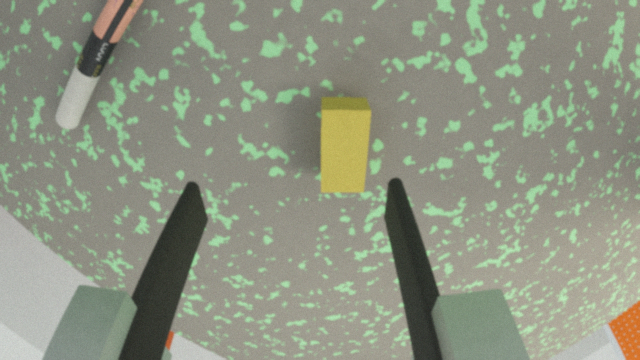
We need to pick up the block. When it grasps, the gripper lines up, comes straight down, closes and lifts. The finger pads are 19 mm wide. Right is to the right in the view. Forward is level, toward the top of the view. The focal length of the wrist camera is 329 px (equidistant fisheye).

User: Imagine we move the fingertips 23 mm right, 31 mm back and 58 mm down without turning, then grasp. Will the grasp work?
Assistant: Yes
